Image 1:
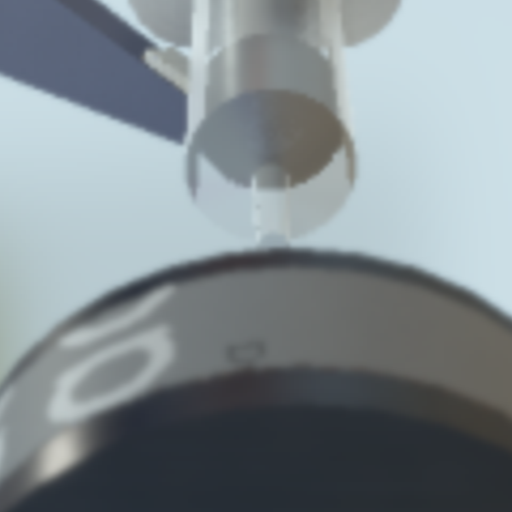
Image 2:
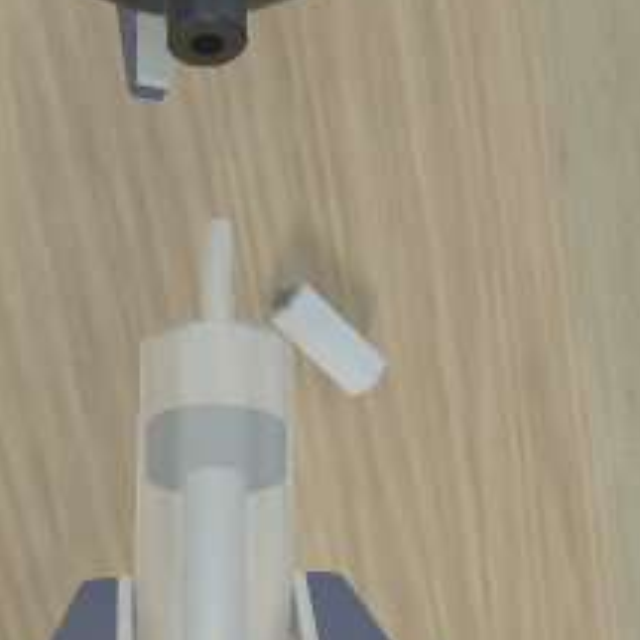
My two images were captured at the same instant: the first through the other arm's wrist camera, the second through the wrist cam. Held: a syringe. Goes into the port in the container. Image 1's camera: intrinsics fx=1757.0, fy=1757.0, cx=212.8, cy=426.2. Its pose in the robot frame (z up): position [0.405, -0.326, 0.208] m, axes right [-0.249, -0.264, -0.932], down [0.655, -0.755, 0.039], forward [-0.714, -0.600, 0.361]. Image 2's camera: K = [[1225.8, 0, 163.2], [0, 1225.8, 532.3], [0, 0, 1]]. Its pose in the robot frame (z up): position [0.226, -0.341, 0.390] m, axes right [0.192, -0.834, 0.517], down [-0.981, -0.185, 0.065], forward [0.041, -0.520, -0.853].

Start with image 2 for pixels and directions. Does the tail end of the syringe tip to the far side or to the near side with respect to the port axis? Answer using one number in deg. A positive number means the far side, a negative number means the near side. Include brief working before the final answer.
Tip at (218, 225)
30 mm back along its center line: (215, 460)
If it were straight, that would be at (225, 460)
The difference has a component of 0.2 px to the near side
At about 2.54 px/mm, that's 0.2 / 2.54 = 0.1 mm
Its tail end leans asin(0.1 / 30) = 0° that way
Final answer: 0
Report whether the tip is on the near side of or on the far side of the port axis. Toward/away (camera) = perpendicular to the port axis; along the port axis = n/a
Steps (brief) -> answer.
Image 2: tip at (218, 225), port at (207, 44)
Image 1: tip at (273, 247), port at (275, 375)
Let g be the gap along the axis, d the offset away from image 2's camera, and s the offset to the right in image 2
s ≈ 0.7 mm
In image 2 it looks 20.5 mm out along the axis: 0.81 g + 0.58 d = 20.5
In image 1 it looks 0.5 mm across the axis (right is positive): 0.91 d - 0.42 s = 0.5
Solving: g = 24.7 mm, d = 0.9 mm
Final answer: Far side
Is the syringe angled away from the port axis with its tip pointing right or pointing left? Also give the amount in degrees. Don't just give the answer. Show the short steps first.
Tip at (218, 225)
30 mm back along its center line: (215, 460)
If it were straight, that would be at (225, 460)
The difference has a component of 10.5 px left
At about 8.63 px/mm, that's 10.5 / 8.63 = 1.2 mm
Its tail end leans asin(1.2 / 30) = 2° that way, so its tip points right
Final answer: 2 degrees right
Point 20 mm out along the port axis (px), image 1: (269, 261)
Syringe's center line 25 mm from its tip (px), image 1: (269, 129)
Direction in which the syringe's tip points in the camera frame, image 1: [-0.01, 0.59, -0.80]
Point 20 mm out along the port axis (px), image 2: (211, 188)
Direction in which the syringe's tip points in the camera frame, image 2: [0.02, -0.97, 0.24]
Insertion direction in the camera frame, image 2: [-0.02, -0.97, 0.24]
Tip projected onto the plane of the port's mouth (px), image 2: (212, 48)
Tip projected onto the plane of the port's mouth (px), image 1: (281, 384)
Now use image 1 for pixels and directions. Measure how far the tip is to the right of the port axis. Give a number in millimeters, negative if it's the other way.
0.5
